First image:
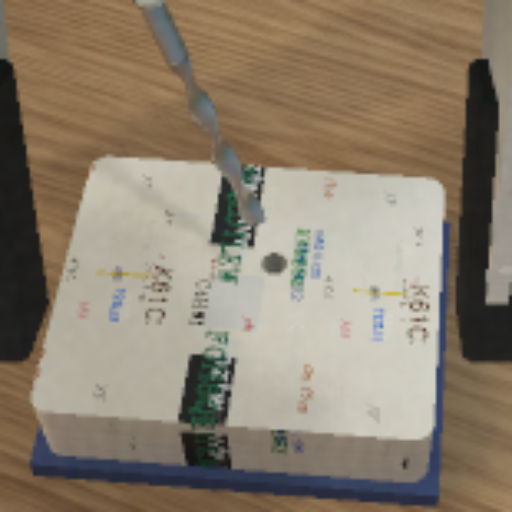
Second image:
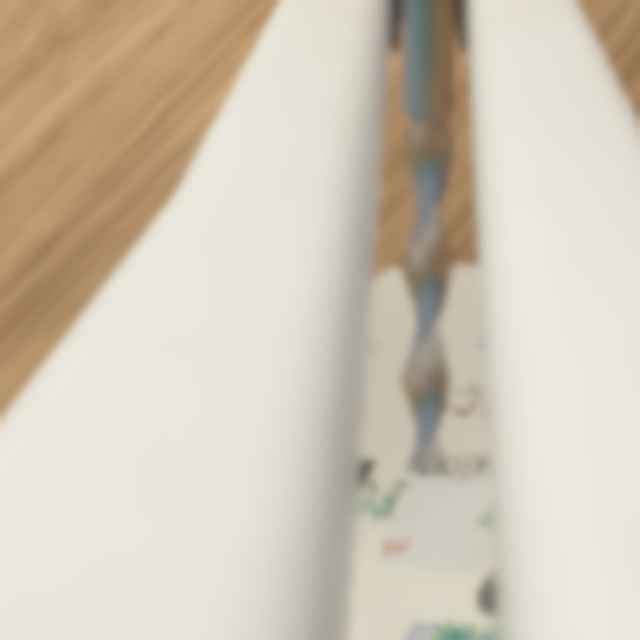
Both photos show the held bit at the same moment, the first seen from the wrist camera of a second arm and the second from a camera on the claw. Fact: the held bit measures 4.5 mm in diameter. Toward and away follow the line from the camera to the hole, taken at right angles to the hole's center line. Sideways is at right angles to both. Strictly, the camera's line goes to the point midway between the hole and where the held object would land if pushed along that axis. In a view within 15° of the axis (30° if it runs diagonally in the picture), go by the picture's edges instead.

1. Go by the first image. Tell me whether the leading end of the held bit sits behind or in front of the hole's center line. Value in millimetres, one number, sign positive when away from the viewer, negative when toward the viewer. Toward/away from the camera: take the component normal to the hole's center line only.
-0.8

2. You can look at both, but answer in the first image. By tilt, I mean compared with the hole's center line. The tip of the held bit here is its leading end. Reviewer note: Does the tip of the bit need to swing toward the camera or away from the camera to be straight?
The tip needs to swing 25° away from the camera.

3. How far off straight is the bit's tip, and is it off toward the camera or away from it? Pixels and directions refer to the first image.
25°, toward the camera
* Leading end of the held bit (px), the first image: (256, 222)
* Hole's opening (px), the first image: (274, 263)
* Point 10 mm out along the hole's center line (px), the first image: (272, 233)
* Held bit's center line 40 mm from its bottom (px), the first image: (166, 35)
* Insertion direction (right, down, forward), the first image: [-0.01, 0.58, 0.81]
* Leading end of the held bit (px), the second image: (425, 462)
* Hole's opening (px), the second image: (500, 591)
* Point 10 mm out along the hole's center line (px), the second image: (449, 522)
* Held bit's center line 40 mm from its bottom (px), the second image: (428, 57)
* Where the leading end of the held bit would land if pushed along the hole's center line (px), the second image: (500, 564)
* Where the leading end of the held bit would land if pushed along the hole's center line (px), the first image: (259, 267)

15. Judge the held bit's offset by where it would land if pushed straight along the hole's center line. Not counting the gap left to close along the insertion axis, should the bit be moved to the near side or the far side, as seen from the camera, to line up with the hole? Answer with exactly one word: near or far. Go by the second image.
near

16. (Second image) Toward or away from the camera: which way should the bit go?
Toward the camera
